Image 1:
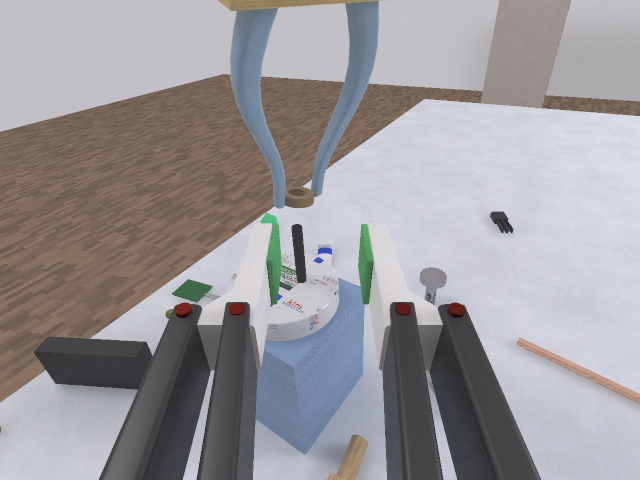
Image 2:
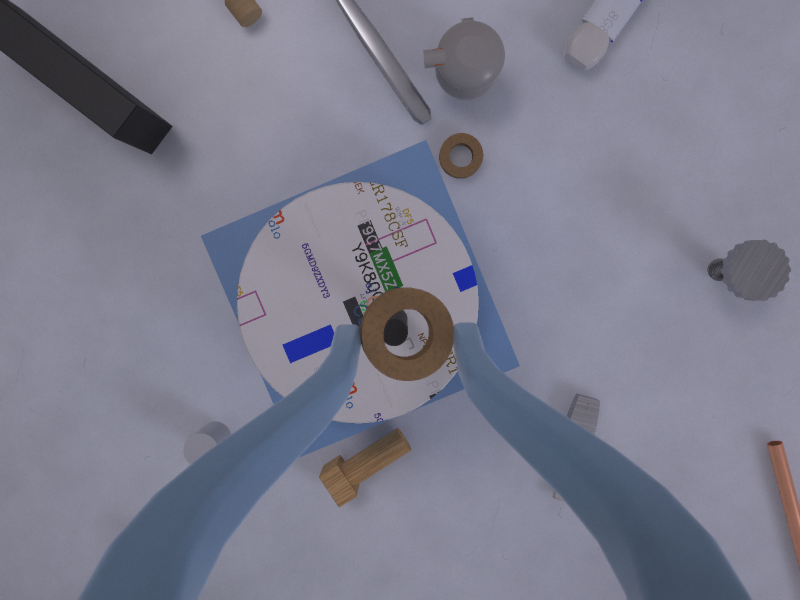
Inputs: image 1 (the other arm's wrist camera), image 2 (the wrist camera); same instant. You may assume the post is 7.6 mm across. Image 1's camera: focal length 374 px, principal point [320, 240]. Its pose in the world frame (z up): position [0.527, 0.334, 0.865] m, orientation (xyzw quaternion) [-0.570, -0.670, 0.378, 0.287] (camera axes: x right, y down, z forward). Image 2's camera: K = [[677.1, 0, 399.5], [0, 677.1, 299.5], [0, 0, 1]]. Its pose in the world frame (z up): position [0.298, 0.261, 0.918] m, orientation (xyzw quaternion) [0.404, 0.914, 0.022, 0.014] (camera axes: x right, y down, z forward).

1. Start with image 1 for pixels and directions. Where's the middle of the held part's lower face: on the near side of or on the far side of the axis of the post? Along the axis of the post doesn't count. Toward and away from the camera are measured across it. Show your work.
Leading end at [297, 201], post at [296, 226]
Gap along the axis ≈ 17.8 mm
Pushed straight on, it lands at [299, 224]
Its miss has a component of 2.2 px to the far side
Scale that way ≈ 0.74 px/mm
Offset = 2.2 / 0.74 = 3.0 mm
Answer: far side
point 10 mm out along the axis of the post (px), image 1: [295, 214]
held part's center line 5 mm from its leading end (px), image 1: [297, 194]
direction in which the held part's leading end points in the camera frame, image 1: [-0.08, 0.88, 0.48]
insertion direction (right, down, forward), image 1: [0.05, 0.83, 0.55]
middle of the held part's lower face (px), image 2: [404, 332]
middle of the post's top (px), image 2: [394, 332]
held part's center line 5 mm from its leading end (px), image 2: [407, 334]
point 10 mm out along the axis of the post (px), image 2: [393, 336]
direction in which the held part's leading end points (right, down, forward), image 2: [-0.14, -0.05, 0.99]
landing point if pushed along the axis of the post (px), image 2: [404, 325]
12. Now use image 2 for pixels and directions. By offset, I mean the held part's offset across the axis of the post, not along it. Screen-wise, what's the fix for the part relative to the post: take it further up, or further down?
Take it further down on the screen.
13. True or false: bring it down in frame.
True
